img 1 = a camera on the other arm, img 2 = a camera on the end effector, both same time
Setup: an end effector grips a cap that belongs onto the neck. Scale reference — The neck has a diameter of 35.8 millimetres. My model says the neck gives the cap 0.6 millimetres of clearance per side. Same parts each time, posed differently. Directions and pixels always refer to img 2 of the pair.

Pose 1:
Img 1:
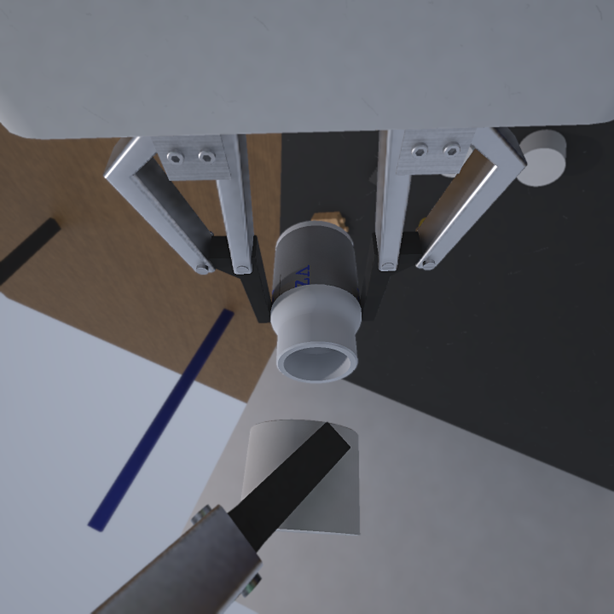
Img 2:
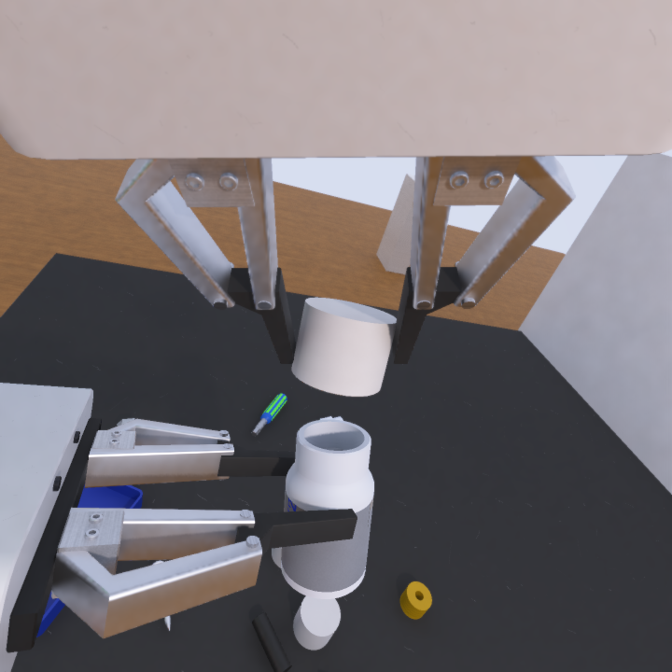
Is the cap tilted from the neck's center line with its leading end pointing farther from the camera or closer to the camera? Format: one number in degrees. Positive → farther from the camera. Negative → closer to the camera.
+0.5

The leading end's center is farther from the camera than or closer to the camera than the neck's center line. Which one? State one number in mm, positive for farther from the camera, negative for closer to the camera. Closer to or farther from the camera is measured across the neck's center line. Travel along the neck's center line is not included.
-6.2

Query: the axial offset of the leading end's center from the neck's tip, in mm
31.4 mm

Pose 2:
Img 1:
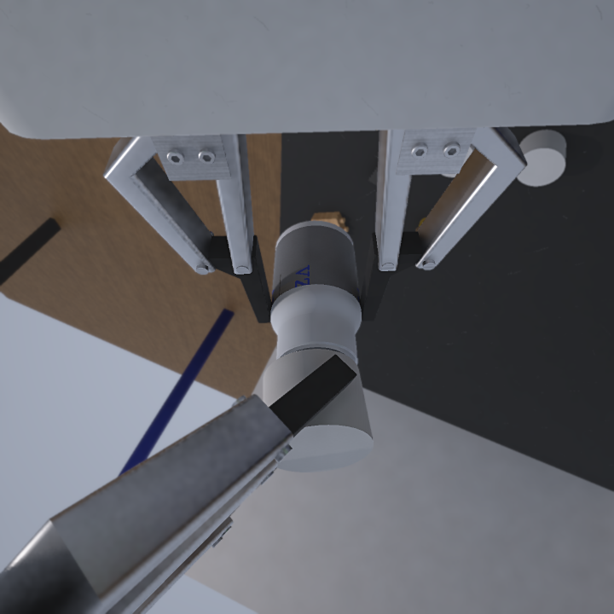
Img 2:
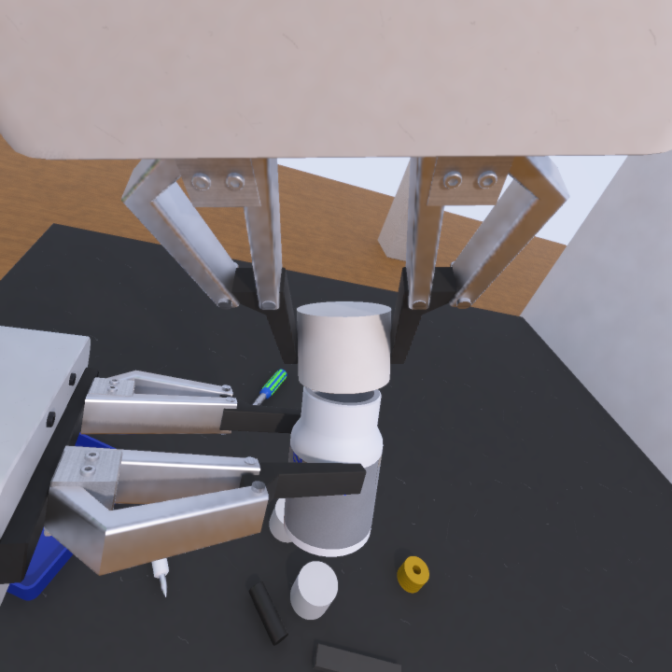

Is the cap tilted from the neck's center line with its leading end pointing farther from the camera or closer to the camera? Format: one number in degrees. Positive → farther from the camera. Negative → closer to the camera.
-1.9

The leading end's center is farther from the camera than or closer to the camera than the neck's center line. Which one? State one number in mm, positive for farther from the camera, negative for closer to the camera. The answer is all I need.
-2.7

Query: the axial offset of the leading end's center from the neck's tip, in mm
6.6 mm

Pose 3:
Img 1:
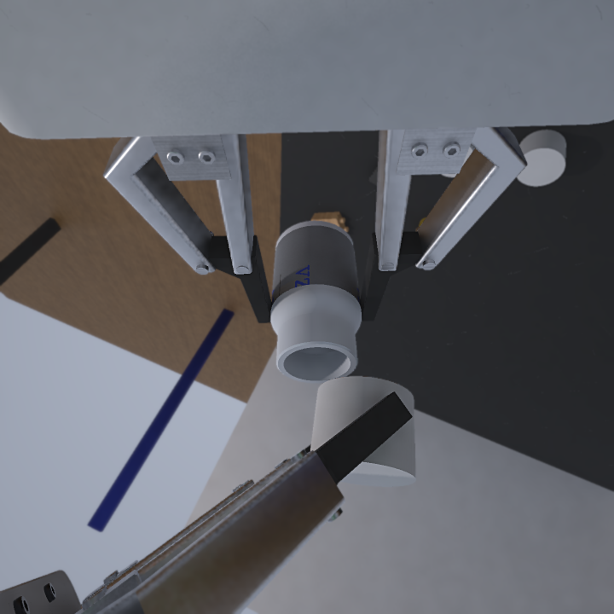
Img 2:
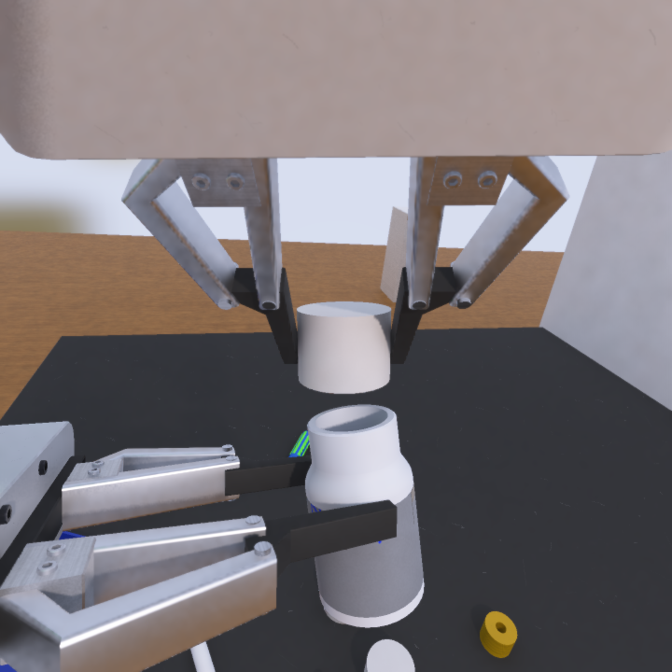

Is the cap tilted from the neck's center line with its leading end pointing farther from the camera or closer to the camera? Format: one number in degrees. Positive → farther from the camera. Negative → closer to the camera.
+6.0

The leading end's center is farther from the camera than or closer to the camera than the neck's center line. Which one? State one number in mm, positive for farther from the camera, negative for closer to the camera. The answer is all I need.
+21.3

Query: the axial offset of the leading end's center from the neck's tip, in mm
11.7 mm

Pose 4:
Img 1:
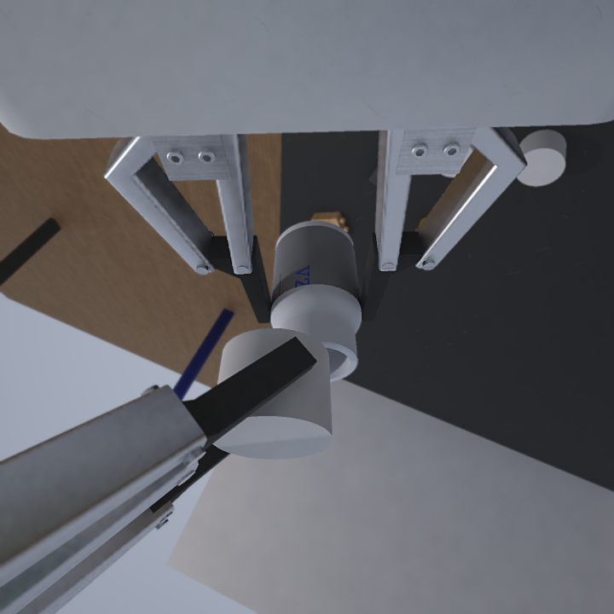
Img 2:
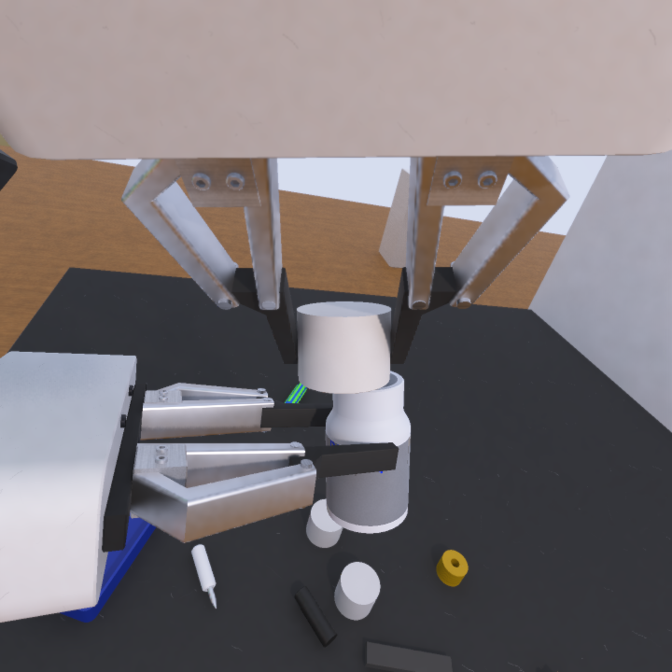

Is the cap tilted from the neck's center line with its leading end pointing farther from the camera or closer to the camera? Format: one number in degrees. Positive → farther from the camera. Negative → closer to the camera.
0.0

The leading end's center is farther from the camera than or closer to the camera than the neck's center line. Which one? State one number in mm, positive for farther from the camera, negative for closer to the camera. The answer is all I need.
-22.4

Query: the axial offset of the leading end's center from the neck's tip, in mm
7.8 mm

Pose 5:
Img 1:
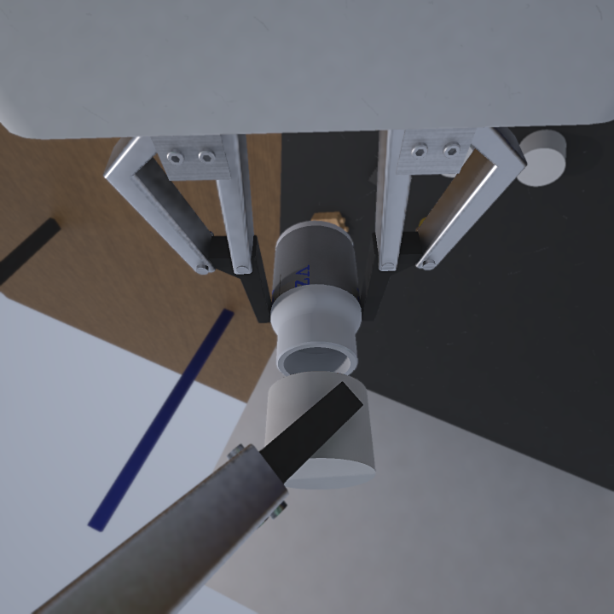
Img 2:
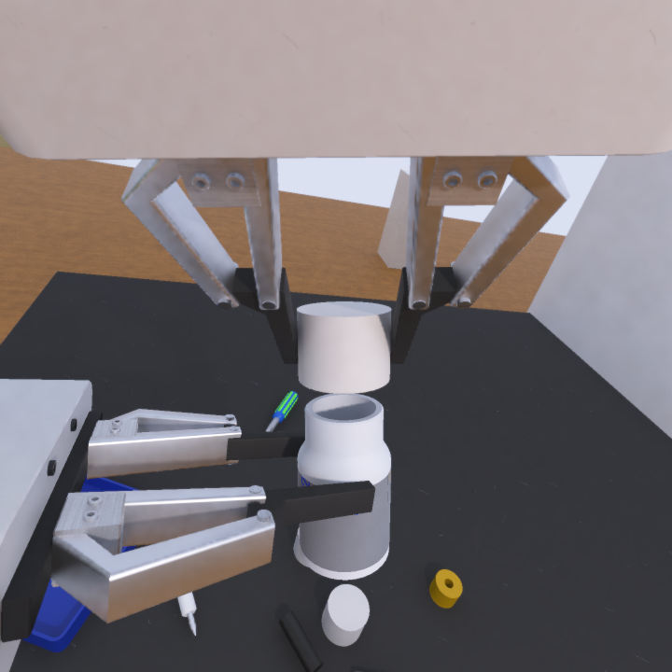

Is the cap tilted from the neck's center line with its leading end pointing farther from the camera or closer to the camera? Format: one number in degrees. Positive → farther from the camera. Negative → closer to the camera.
0.0

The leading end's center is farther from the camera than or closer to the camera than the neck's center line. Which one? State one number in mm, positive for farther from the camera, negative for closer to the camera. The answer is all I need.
0.0

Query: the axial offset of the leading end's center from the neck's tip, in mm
13.8 mm

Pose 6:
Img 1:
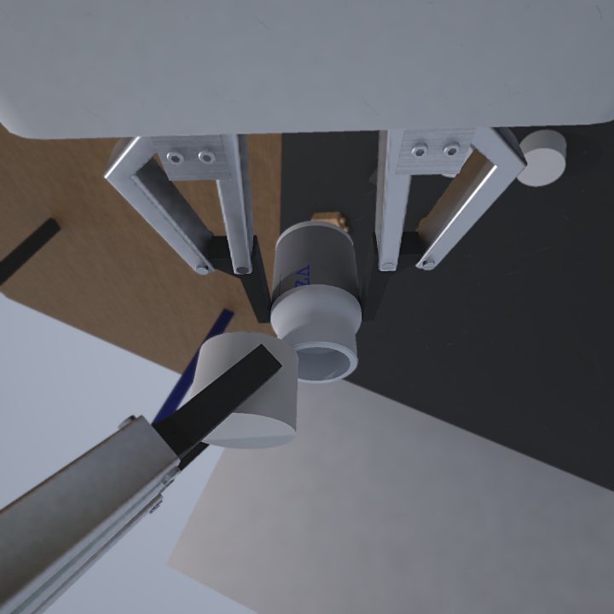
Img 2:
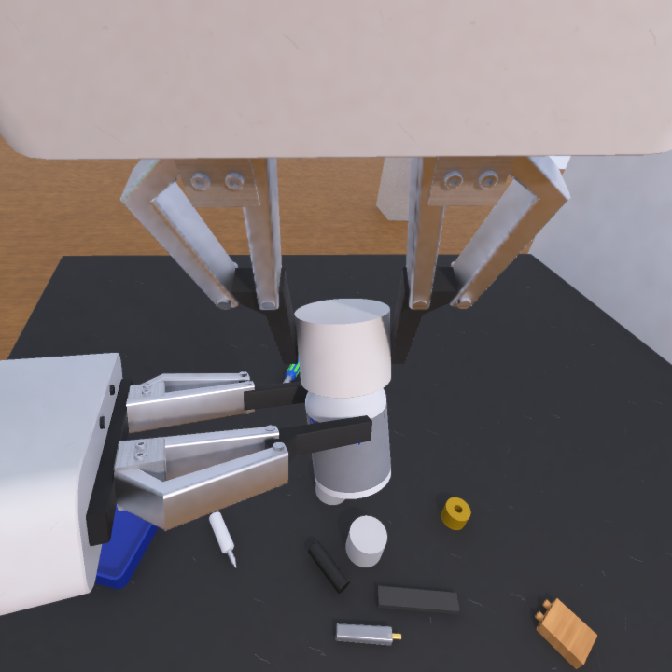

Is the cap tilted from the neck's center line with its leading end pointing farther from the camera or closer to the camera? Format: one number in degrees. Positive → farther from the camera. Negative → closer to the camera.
+0.1

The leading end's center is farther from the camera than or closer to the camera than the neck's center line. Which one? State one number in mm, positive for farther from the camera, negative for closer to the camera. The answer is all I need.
-29.5

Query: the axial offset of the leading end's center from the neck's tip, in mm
1.0 mm
